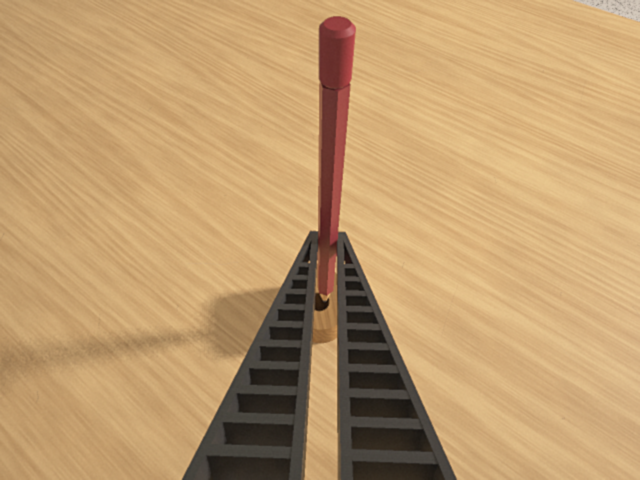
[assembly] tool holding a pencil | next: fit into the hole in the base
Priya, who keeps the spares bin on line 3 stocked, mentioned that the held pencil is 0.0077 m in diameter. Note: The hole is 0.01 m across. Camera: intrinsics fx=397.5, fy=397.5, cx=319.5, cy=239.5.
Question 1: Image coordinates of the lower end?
(324, 301)
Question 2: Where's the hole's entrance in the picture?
(319, 301)
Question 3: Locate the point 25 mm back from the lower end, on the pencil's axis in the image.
(325, 277)
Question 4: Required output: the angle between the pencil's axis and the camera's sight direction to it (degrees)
25
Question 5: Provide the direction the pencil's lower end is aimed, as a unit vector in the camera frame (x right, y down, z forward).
[-0.01, 0.56, 0.83]
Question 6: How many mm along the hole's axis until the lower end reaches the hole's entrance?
0.2 mm
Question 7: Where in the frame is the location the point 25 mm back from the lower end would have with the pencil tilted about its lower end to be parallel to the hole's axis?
(325, 279)
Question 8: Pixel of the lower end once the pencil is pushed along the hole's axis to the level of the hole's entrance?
(324, 301)
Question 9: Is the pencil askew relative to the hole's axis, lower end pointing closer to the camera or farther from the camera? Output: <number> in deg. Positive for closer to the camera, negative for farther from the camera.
2
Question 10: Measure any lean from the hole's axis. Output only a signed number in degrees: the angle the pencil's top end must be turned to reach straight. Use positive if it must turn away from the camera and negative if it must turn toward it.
-2
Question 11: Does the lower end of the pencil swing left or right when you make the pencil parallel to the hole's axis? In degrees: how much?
1 deg right
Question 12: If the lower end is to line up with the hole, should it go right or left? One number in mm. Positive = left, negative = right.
2.5
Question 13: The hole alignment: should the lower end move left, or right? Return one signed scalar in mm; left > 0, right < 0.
2.5
